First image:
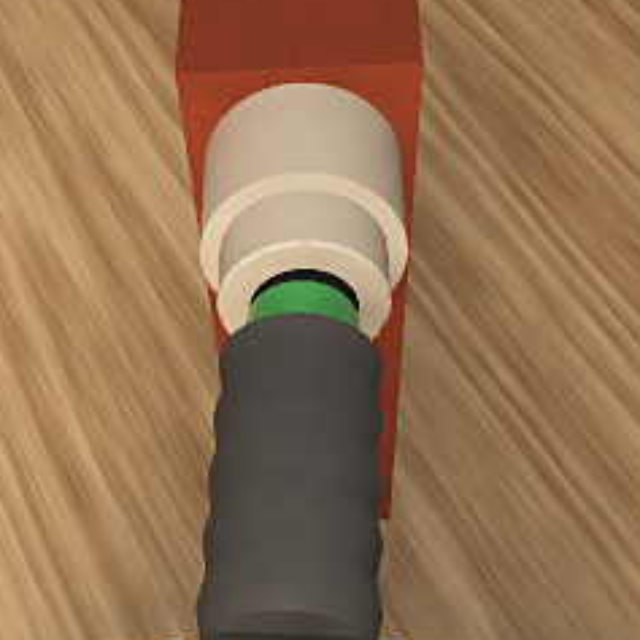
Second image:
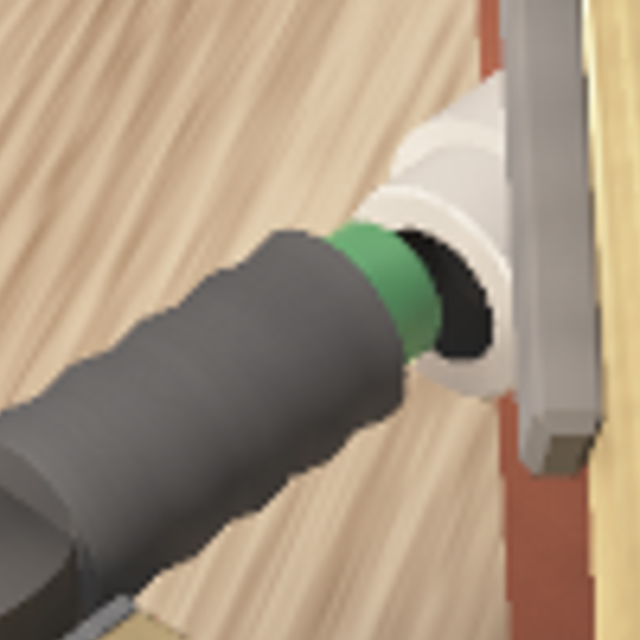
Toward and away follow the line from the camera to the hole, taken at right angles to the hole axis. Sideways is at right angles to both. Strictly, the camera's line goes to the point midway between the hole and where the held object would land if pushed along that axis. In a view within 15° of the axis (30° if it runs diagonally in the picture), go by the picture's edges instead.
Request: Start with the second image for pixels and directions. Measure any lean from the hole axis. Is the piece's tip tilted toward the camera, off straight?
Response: Yes.
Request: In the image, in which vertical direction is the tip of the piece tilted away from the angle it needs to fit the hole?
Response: Down
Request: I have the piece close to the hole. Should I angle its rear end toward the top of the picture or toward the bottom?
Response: Bottom
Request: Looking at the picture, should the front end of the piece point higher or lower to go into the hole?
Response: higher
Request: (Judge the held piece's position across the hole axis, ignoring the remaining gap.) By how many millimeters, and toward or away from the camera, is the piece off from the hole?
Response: 2.9 mm toward the camera.
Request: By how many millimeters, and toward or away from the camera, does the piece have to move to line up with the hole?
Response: 2.9 mm away from the camera.
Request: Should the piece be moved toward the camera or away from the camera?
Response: away from the camera
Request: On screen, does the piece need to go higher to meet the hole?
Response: No
